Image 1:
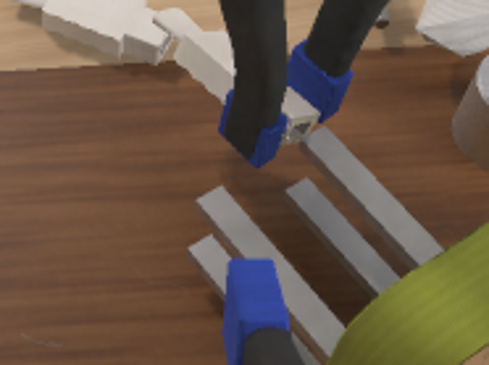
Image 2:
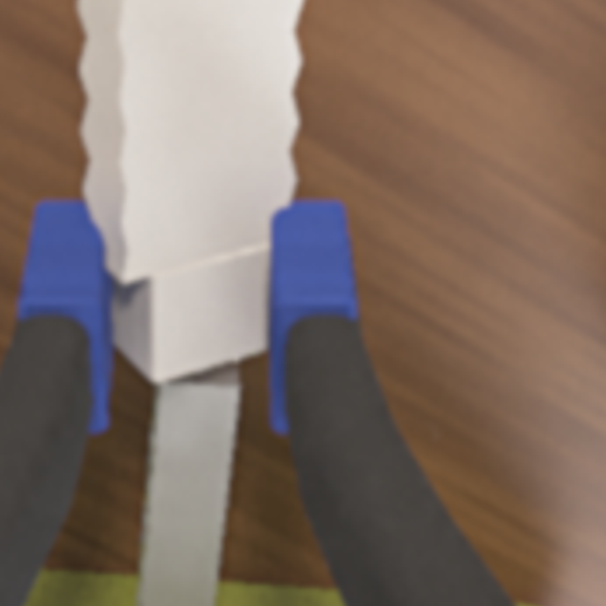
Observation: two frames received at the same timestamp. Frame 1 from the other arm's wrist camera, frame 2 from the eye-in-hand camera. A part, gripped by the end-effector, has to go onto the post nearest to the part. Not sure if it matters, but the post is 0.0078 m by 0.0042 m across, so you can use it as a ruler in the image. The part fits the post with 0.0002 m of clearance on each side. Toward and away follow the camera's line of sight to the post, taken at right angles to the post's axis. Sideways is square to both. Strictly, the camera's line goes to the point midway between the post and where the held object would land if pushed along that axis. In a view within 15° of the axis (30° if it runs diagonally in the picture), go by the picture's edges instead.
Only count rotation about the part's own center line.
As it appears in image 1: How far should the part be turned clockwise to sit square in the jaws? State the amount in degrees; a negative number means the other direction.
-30
